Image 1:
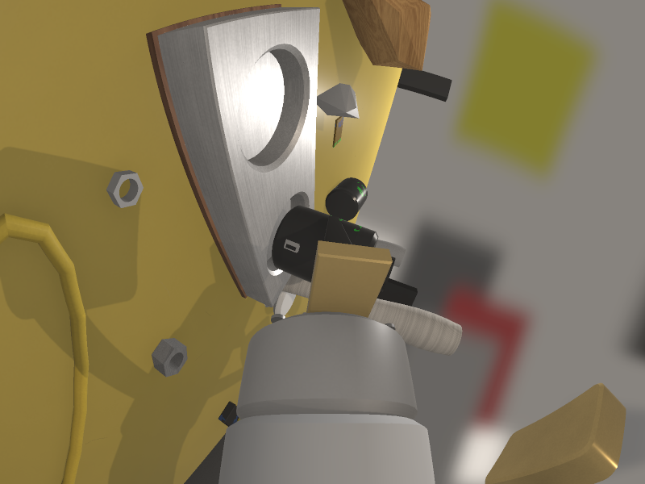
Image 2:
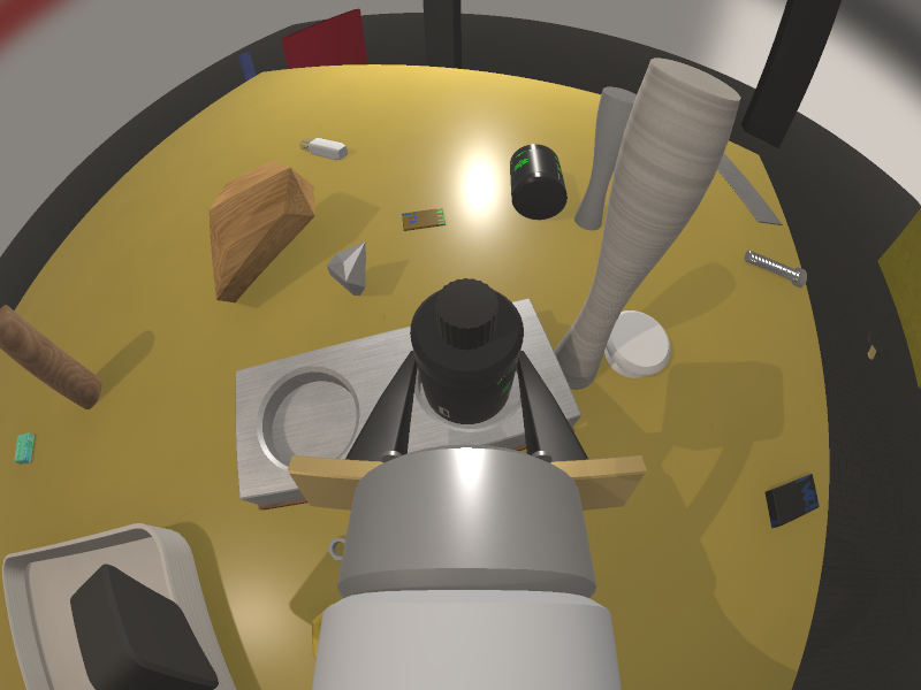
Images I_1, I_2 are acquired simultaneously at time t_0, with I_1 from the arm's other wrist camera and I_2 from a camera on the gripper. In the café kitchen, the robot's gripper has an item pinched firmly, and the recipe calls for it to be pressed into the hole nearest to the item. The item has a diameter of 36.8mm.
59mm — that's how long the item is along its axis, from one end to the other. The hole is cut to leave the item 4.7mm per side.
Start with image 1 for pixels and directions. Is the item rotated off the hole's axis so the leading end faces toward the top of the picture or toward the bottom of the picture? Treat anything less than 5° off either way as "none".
none

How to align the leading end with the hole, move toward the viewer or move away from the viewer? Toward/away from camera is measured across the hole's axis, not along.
Away

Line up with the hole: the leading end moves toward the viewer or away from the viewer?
Away

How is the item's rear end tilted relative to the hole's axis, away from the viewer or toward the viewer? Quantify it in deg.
0°
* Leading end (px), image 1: (287, 236)
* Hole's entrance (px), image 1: (290, 234)
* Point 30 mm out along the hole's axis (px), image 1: (339, 252)
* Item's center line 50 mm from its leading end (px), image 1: (373, 268)
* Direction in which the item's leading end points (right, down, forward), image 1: [-0.92, -0.34, 0.21]
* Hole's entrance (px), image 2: (470, 376)
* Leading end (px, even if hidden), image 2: (467, 385)
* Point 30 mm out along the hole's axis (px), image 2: (471, 340)
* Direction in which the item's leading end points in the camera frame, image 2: [0.00, 0.51, 0.86]
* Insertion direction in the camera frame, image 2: [0.00, 0.51, 0.86]
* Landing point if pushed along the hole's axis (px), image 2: (467, 385)
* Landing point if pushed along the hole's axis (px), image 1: (286, 236)
